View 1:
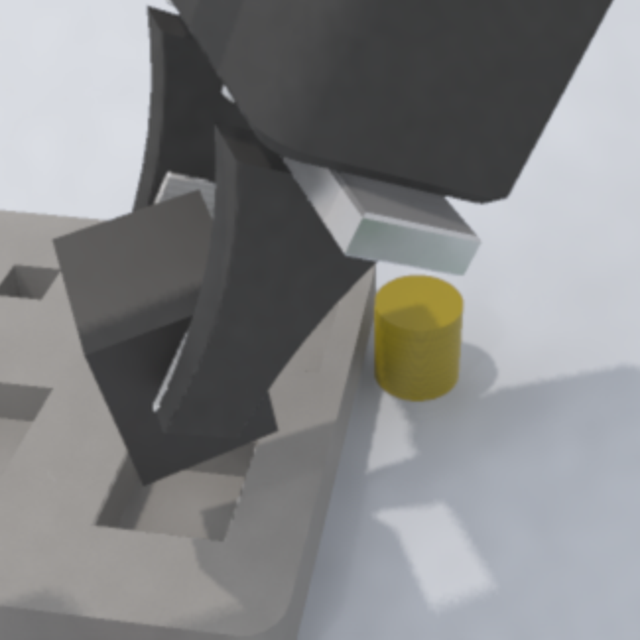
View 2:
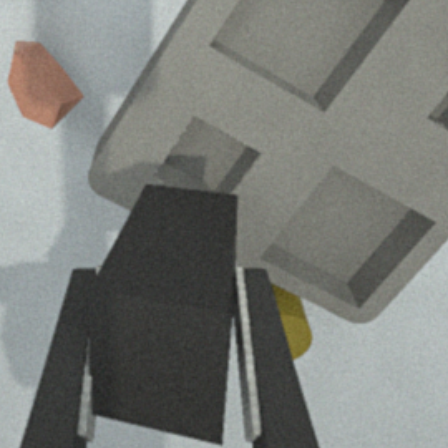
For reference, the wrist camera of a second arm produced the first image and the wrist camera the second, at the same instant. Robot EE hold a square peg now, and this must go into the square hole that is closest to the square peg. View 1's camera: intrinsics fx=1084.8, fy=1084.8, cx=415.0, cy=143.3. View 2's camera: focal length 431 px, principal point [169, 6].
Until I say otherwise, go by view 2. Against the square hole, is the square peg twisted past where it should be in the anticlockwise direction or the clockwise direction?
anticlockwise
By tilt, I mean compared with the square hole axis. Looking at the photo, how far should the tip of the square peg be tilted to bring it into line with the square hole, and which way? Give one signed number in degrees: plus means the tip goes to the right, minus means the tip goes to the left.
-11°
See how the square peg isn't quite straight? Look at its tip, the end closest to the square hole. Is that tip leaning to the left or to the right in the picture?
Right
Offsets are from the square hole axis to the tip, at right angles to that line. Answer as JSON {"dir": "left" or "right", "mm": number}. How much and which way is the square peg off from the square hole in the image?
{"dir": "left", "mm": 6.9}
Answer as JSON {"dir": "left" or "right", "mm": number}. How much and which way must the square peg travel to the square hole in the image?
{"dir": "right", "mm": 6.9}
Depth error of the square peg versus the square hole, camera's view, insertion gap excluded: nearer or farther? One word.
farther
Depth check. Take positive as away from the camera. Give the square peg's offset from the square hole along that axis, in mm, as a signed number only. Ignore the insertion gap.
+2.3
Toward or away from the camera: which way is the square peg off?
Away from the camera
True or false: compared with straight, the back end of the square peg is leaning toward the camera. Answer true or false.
true
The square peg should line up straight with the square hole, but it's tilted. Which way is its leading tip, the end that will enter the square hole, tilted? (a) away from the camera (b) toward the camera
a
